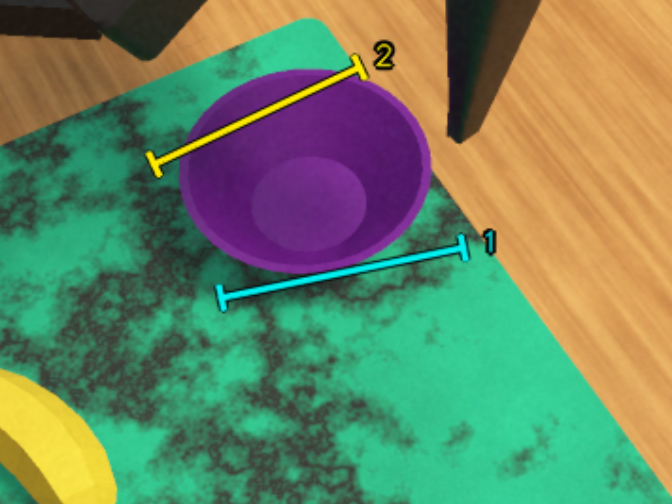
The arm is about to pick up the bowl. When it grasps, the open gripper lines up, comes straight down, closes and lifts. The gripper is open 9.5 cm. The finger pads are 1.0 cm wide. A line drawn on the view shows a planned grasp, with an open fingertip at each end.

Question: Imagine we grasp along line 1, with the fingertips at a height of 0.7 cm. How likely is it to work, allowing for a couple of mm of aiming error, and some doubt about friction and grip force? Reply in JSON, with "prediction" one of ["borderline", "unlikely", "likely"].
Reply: {"prediction": "unlikely"}
